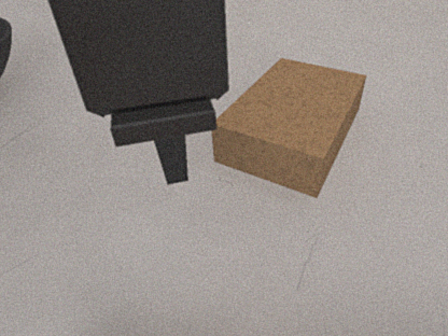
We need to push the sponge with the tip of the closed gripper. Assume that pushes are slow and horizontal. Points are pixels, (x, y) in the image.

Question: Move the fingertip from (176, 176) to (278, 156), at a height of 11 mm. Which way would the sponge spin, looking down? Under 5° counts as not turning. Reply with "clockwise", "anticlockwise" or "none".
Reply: anticlockwise
